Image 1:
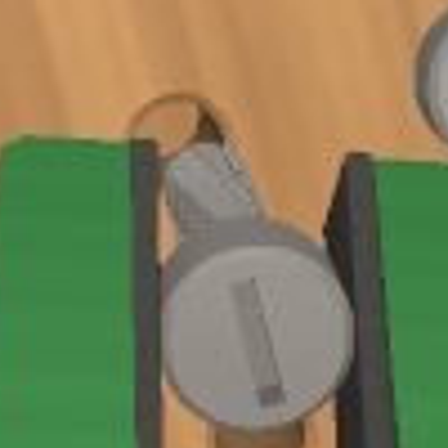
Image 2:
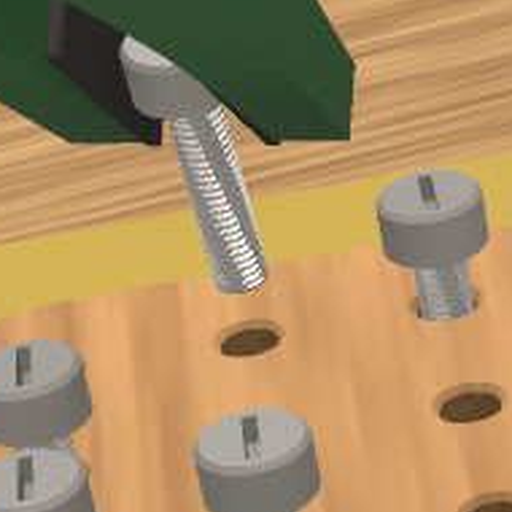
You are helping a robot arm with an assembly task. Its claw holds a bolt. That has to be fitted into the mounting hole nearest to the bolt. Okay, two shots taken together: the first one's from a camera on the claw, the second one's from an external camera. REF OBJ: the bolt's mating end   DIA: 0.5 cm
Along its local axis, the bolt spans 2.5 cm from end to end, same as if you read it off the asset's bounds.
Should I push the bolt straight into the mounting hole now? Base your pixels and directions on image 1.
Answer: No. Swing the bolt's back end 8.1° toward the top of the picture, pivoting on its tip. Move the bolt 0.8 mm to the left and 0.9 mm toward the top of the picture. Then slide it straight in.
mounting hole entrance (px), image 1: [179, 149]
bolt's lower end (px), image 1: [206, 183]
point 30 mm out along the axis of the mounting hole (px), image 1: [245, 244]
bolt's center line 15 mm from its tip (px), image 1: [234, 271]
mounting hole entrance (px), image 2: [248, 337]
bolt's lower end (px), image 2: [241, 278]
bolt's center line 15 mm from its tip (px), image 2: [202, 138]
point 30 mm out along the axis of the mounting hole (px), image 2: [185, 31]
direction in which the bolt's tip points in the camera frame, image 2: [0.16, 0.73, 0.67]
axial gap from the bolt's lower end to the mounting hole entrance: 6.6 mm
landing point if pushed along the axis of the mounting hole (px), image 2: [255, 342]
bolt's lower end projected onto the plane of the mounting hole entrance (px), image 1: [193, 164]

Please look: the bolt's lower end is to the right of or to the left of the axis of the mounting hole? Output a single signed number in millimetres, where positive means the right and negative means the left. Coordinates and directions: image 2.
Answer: +0.5

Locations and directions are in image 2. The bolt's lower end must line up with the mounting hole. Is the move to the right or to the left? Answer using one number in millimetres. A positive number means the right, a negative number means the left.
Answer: -0.5
